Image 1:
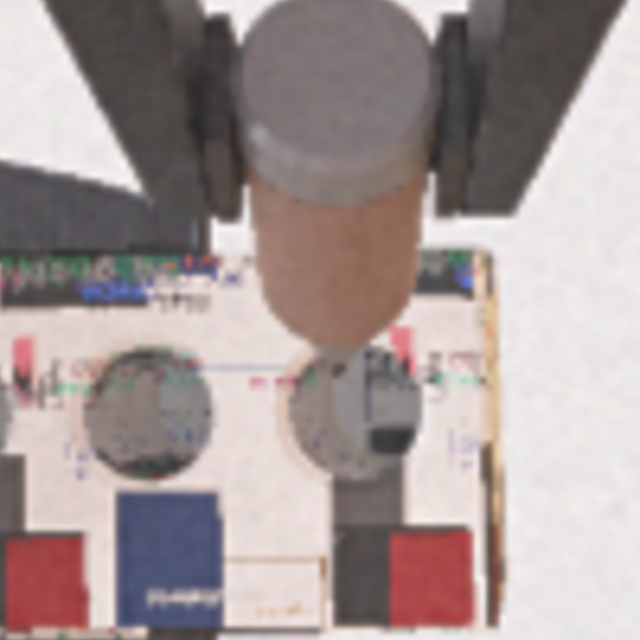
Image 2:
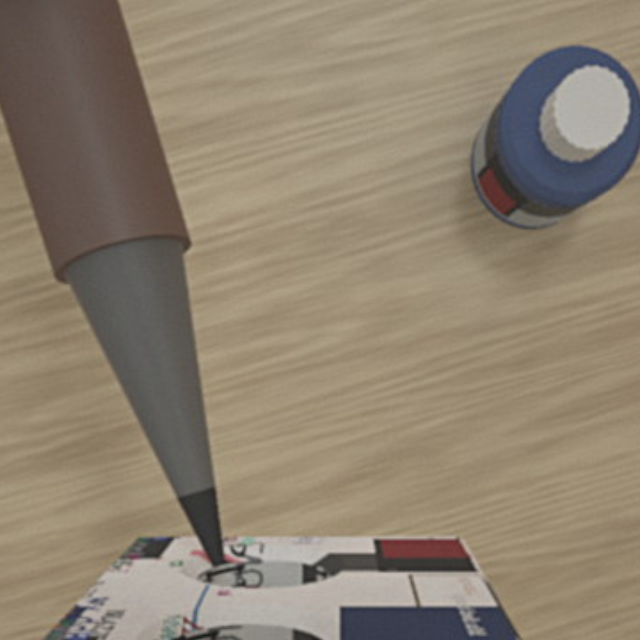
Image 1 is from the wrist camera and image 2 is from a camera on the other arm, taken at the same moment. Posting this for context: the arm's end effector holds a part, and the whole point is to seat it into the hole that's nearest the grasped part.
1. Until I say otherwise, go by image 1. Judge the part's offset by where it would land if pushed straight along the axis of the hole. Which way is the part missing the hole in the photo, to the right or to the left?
It's missing it to the left.
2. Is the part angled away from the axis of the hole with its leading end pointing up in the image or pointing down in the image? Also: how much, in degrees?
down, 17°
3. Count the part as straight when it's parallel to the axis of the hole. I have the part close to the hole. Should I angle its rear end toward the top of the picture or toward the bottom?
Bottom
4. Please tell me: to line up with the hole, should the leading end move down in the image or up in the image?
down
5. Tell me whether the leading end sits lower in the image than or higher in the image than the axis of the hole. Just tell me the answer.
higher
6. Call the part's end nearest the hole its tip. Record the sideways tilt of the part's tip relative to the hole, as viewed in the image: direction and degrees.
Left, 7°
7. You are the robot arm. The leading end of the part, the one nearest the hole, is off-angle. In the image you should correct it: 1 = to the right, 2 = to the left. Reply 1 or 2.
1
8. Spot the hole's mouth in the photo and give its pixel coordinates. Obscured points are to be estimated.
(353, 410)
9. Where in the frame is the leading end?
(337, 367)
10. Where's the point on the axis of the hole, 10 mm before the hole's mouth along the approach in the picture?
(343, 414)
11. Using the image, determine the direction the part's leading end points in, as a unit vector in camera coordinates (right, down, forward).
[-0.02, 0.39, 0.92]
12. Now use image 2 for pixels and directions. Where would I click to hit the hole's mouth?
(264, 565)
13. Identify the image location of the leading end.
(219, 565)
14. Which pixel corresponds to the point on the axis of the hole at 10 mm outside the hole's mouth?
(262, 488)
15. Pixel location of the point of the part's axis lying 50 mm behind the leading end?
(95, 170)
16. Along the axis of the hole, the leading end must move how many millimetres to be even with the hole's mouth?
0.4 mm
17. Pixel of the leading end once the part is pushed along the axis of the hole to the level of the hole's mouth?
(219, 568)
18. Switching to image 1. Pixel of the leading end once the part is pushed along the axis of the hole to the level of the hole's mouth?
(338, 367)
